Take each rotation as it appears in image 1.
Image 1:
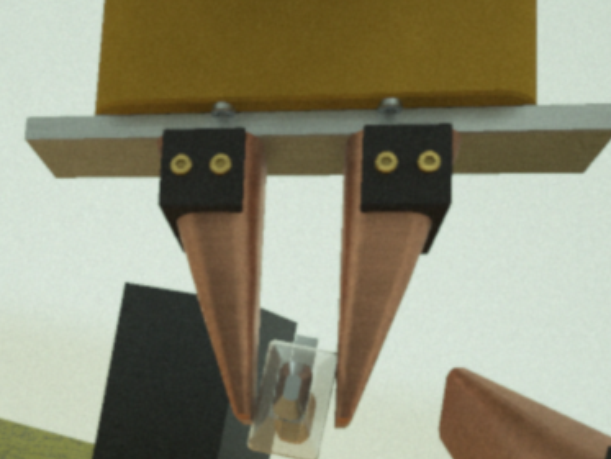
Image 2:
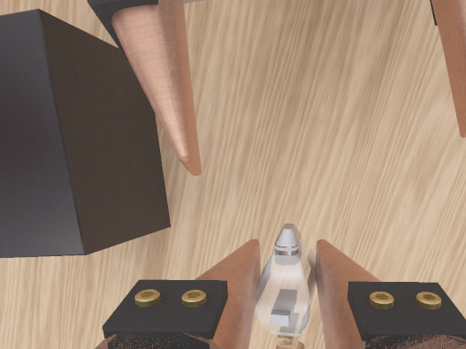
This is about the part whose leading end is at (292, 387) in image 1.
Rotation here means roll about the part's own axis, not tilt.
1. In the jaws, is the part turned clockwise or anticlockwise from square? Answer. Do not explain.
Clockwise
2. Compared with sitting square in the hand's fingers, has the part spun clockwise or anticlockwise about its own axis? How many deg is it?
10° clockwise
